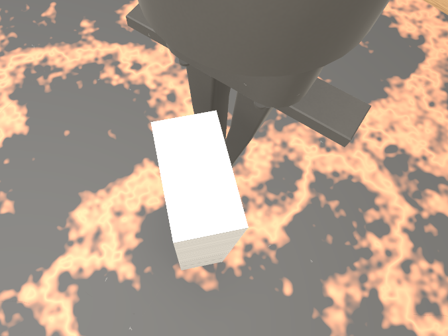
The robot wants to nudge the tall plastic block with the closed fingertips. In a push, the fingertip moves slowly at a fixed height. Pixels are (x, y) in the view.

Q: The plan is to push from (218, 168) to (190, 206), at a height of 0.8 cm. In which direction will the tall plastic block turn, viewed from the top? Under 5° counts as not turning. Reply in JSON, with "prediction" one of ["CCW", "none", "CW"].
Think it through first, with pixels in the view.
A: In the view, it goes mostly down.
The center of mass is at (194, 208). Projected to the push's height, it's at (194, 226).
The push's line passes left of the center of mass.
Pushing down, left of the center of mass, turns it counterclockwise.
Answer: {"prediction": "CCW"}
